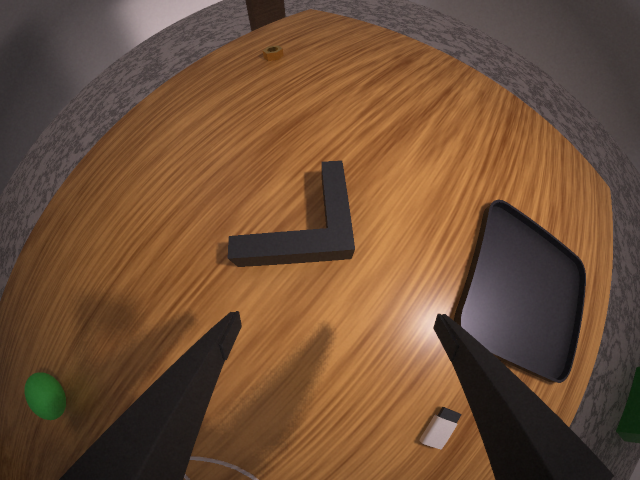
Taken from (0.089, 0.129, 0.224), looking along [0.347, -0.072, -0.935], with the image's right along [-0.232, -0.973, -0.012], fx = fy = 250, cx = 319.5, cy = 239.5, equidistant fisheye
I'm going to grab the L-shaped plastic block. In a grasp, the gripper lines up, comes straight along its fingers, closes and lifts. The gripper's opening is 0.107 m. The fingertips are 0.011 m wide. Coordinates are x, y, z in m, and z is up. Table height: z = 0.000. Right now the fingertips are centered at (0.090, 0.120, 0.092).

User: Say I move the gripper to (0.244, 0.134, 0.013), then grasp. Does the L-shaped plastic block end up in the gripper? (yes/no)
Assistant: no

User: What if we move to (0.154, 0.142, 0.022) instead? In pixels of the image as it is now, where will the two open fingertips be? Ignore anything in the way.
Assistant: (231, 256) and (354, 259)

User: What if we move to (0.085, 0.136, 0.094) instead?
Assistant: (215, 333) and (414, 339)

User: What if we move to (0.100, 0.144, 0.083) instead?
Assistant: (205, 309) and (386, 318)

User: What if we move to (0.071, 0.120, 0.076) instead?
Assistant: (255, 350) and (432, 350)

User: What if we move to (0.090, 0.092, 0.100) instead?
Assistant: (288, 307) and (480, 303)

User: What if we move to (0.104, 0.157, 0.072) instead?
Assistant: (195, 308) and (360, 318)

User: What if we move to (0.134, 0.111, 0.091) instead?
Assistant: (243, 241) and (423, 245)

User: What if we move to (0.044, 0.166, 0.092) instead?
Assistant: (185, 406) and (376, 424)
